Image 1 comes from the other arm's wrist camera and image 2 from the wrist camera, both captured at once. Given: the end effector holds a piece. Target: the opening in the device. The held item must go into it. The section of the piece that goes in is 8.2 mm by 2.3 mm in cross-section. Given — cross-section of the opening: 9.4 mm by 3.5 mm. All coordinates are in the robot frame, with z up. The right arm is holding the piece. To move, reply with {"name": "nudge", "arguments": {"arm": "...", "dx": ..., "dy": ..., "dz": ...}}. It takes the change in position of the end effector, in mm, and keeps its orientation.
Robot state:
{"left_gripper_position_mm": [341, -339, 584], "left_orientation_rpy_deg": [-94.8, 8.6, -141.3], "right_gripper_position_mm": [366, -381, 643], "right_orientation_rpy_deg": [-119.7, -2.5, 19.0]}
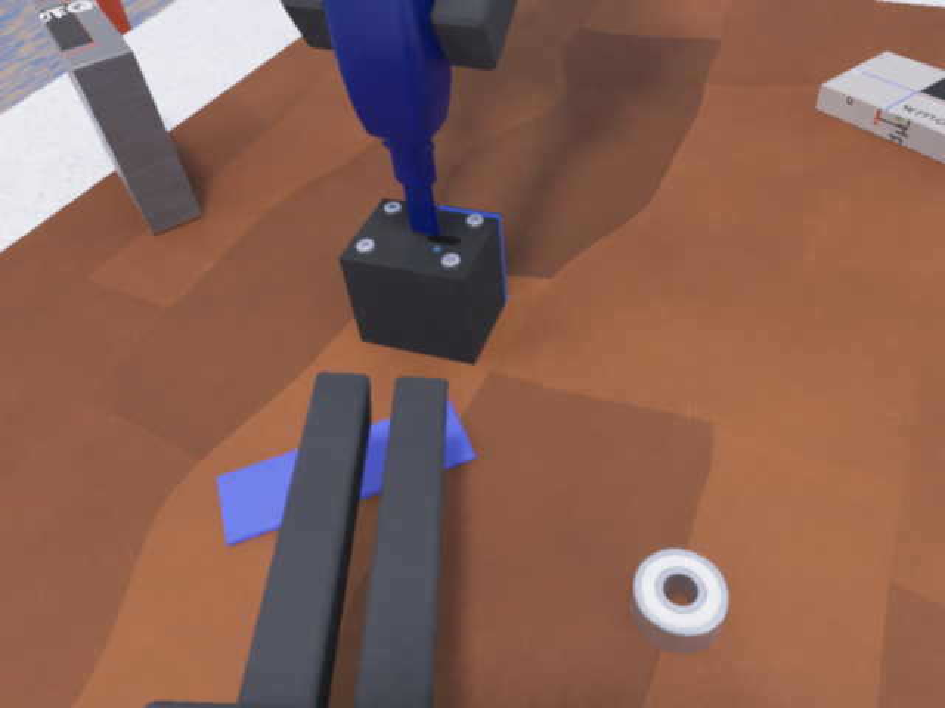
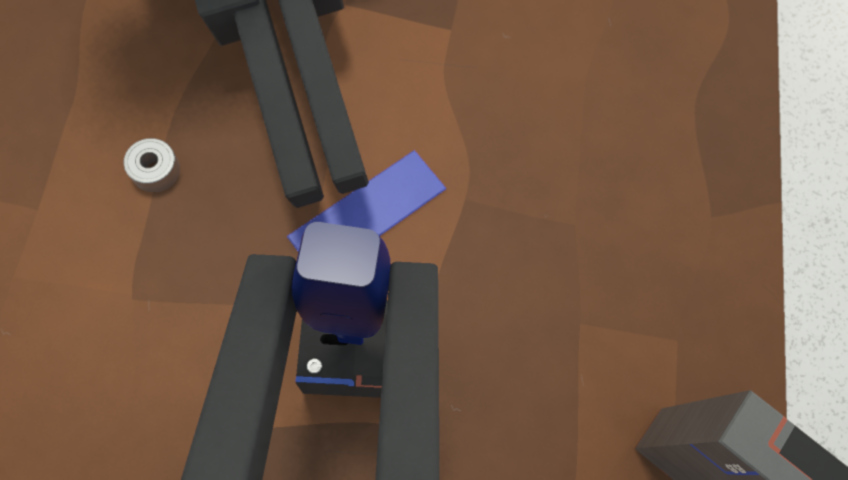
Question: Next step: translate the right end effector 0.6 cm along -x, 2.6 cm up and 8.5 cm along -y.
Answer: {"name": "nudge", "arguments": {"arm": "right", "dx": -6, "dy": -85, "dz": 26}}
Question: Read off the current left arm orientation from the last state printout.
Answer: [-94.8, 8.6, -141.3]
